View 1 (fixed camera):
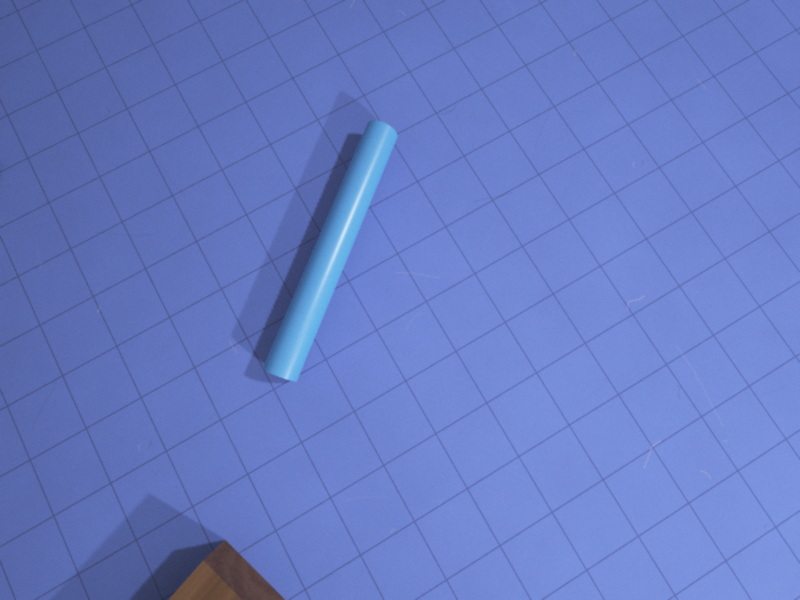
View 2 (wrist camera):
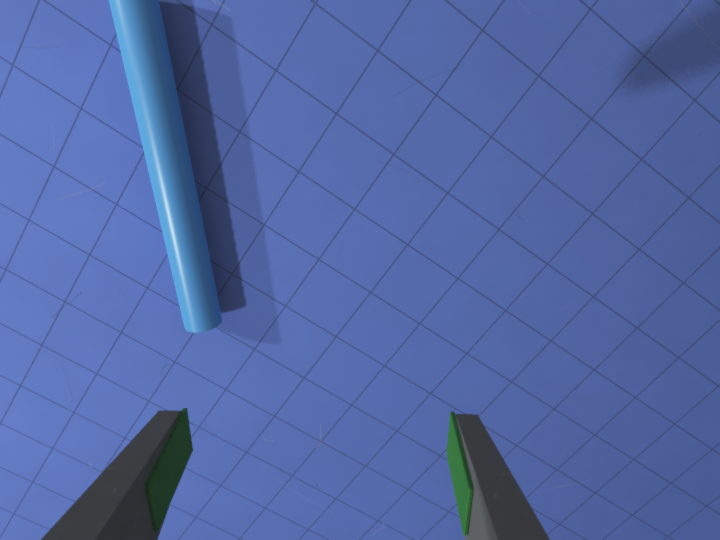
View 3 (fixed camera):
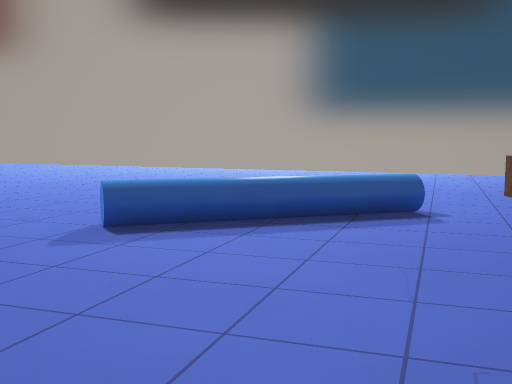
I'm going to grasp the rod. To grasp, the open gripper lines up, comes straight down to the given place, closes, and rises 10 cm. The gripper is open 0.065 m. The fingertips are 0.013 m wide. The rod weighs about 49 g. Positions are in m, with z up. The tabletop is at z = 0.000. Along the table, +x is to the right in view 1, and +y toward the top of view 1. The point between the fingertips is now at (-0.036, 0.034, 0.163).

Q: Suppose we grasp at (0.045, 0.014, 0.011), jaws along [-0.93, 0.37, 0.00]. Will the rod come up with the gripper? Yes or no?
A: Yes
